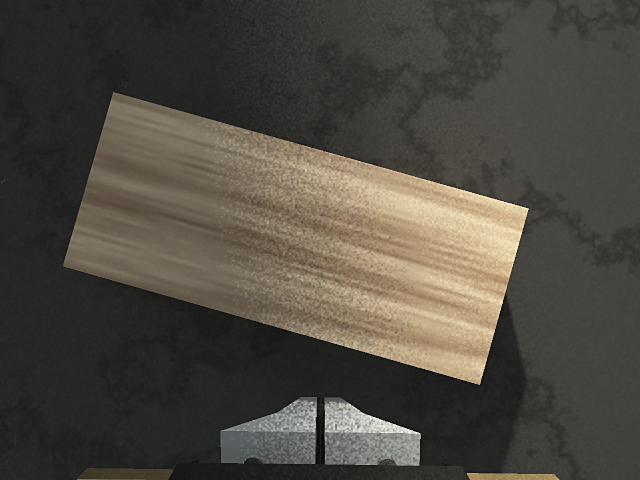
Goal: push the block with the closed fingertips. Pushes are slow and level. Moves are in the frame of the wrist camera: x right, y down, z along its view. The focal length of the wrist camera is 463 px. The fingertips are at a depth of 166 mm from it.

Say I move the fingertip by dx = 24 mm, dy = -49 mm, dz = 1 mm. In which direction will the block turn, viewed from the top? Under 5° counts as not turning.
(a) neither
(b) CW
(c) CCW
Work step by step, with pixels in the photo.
The push goes from (320, 420) to (387, 284).
In the photo, it goes mostly up.
The center of mass is at (298, 238).
The push's line passes right of the center of mass.
Pushing up, right of the center of mass, turns it counterclockwise.
Answer: c
